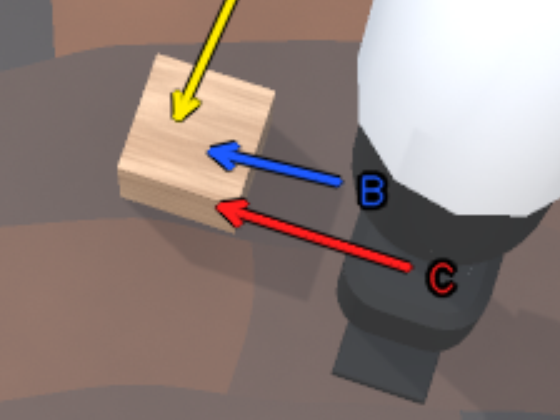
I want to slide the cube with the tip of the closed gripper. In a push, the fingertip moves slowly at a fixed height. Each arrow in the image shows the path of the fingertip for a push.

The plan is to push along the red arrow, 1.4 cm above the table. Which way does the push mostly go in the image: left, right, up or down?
left

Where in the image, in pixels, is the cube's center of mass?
(196, 145)

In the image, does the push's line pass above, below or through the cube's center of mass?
Below it

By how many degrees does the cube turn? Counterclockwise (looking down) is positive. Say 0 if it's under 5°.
-17
